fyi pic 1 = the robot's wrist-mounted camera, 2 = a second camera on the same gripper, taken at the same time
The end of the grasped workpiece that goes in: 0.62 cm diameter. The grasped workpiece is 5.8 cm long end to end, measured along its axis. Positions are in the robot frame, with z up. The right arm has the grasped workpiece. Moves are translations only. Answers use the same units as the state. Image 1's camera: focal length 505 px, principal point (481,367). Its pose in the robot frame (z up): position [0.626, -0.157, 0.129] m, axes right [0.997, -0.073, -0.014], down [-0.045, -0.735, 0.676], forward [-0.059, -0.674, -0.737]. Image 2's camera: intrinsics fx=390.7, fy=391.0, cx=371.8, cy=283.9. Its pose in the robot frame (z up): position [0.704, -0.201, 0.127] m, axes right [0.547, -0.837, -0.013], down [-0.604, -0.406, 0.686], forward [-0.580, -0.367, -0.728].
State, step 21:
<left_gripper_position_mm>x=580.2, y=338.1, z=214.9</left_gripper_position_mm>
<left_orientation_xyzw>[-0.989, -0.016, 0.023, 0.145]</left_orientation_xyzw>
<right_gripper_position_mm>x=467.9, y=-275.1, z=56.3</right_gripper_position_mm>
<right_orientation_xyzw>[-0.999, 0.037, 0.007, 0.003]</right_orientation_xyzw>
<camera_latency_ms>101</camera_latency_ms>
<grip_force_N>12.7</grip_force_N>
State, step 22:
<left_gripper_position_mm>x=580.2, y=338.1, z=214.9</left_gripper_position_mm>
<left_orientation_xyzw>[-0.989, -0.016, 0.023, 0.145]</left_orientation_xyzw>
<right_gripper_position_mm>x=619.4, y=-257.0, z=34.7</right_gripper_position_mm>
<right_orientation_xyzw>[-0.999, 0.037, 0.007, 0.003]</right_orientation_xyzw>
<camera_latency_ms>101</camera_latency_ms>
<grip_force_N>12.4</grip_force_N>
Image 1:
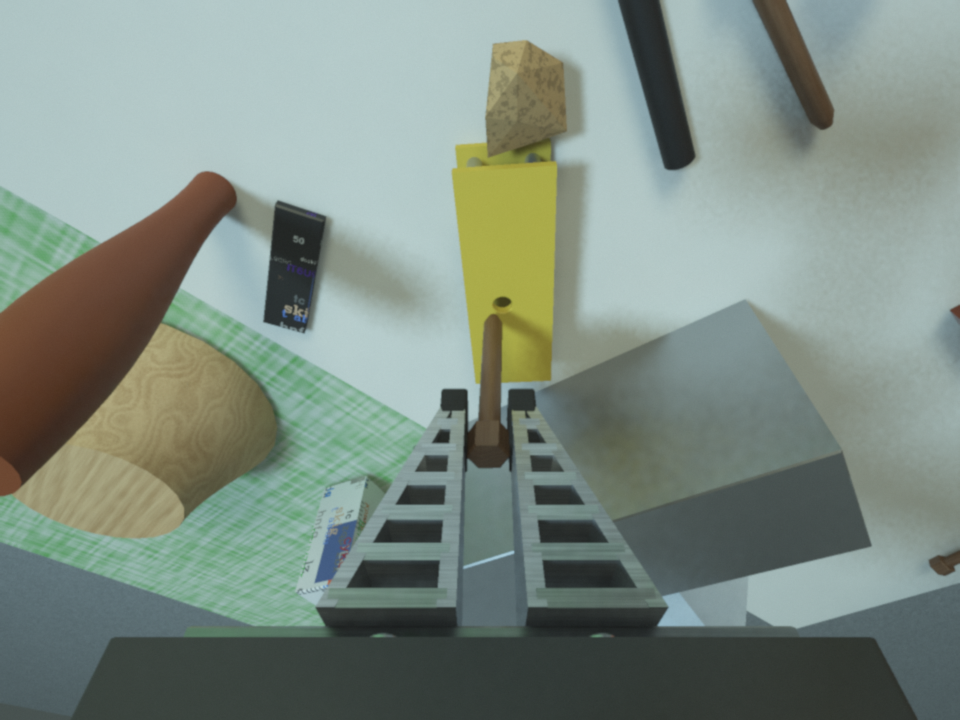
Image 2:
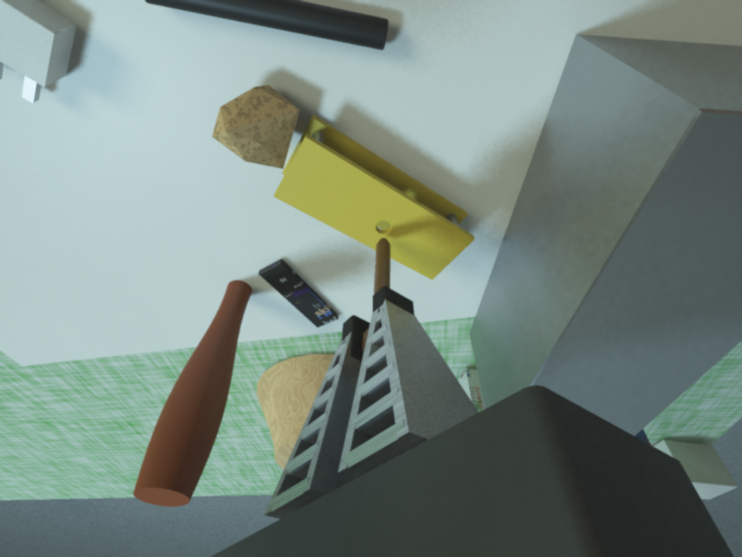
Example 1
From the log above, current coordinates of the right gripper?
x=619.4, y=-257.0, z=34.7

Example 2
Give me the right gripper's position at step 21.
x=467.9, y=-275.1, z=56.3

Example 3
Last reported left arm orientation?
[-0.989, -0.016, 0.023, 0.145]

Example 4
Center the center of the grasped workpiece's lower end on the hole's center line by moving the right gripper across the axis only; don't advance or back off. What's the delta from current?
x=3.3, y=2.1, z=0.0
